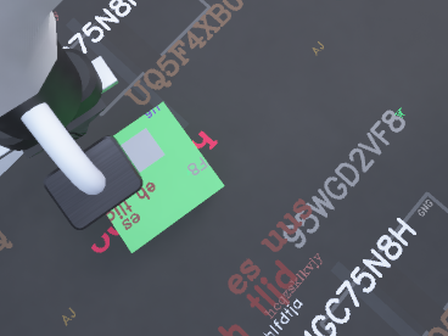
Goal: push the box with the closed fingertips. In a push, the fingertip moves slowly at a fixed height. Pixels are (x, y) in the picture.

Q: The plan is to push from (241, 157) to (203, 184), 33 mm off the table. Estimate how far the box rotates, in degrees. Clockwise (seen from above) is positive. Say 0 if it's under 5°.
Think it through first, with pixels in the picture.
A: In the picture, it goes mostly left.
The center of mass is at (149, 177).
The push's line passes below the center of mass.
Pushing left, below the center of mass, turns it clockwise.
Answer: 10
